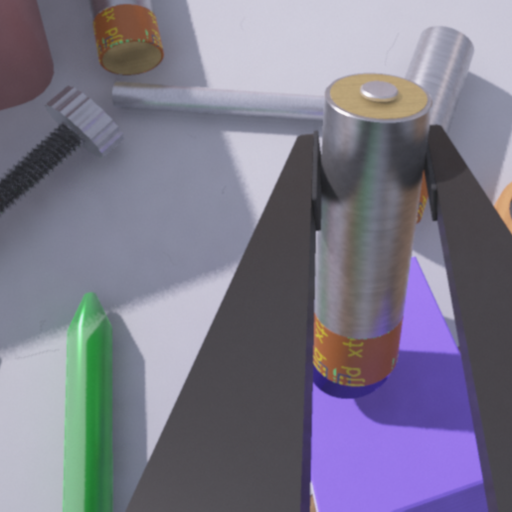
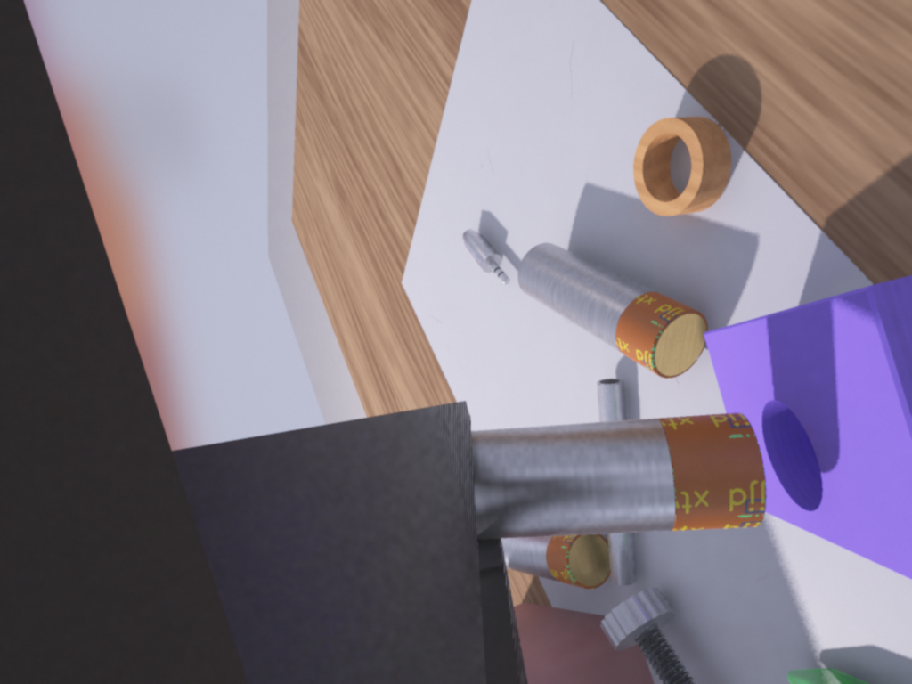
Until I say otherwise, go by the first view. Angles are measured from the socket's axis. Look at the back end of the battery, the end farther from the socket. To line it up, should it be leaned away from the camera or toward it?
Toward it
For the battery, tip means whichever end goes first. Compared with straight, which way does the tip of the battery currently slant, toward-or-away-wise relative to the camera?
Toward the camera
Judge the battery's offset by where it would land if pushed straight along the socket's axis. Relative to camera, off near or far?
Near
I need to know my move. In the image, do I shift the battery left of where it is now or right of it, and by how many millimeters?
Left of it, 1.2 mm
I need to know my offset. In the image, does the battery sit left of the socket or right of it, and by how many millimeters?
Right of it, 1.2 mm
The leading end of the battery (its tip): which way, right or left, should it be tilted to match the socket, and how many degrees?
Right, 9°
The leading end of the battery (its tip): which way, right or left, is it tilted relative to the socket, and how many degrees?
Left, 9°
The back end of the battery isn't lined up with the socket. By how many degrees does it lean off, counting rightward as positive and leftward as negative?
+9°
